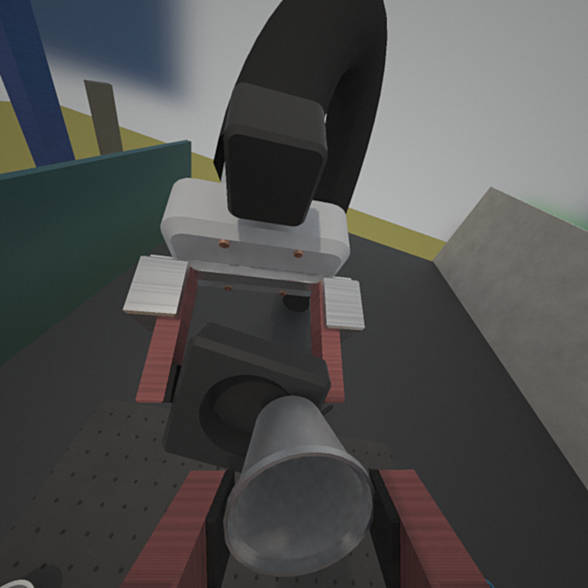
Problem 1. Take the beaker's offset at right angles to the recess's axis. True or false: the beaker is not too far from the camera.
True
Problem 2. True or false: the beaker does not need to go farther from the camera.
False
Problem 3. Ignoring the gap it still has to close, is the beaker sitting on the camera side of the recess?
Yes
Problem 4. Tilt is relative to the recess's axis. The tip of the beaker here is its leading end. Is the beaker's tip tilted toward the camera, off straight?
No.
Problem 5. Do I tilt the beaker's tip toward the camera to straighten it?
Yes.
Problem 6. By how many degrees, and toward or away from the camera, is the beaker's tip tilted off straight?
5 degrees, away from the camera.
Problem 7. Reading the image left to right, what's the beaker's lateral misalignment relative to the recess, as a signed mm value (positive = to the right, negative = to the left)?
+15.4 mm
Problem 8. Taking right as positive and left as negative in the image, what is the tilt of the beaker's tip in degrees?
-8°
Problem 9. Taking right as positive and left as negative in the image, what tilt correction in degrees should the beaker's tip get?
8°
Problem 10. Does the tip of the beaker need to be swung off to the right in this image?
Yes.
